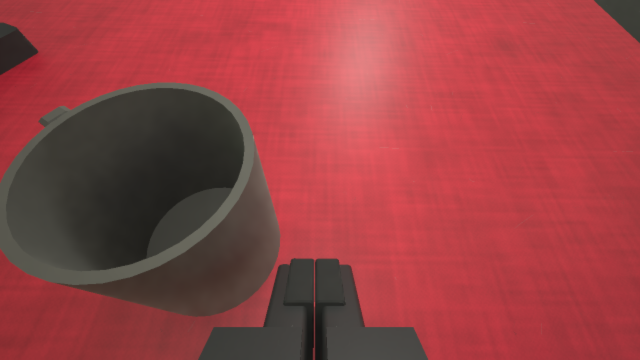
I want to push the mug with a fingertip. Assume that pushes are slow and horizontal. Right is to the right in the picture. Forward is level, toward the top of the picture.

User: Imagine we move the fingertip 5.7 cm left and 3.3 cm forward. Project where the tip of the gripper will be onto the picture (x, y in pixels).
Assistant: (183, 206)

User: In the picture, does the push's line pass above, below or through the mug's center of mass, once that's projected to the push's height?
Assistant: Through it

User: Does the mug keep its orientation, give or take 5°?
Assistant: Yes
